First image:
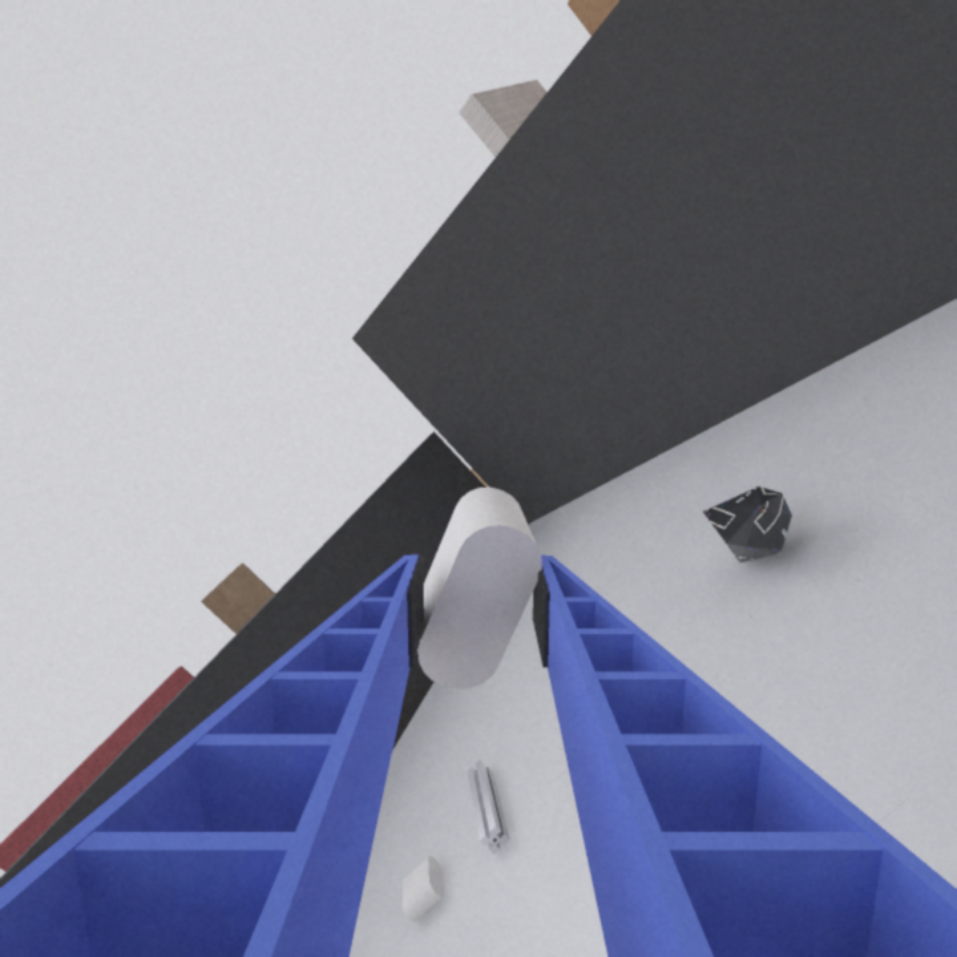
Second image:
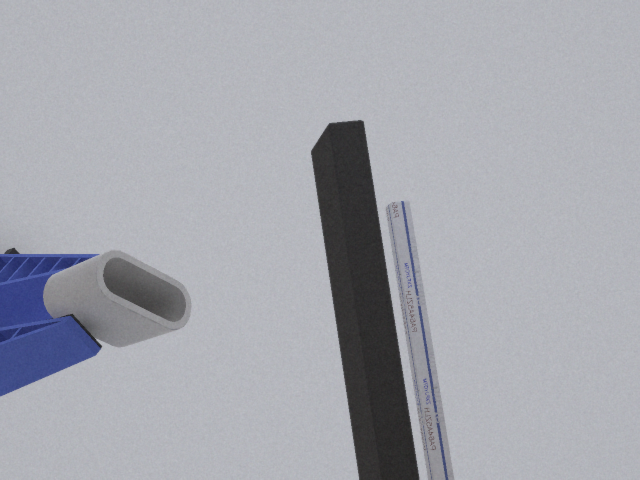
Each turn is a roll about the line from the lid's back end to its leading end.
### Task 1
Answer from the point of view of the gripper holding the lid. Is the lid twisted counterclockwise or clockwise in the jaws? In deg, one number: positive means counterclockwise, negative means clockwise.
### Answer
-22
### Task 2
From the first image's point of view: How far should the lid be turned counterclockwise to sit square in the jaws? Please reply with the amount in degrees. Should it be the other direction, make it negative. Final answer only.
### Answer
22
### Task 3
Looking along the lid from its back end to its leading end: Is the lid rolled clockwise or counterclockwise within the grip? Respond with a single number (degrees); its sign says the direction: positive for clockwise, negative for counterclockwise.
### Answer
22
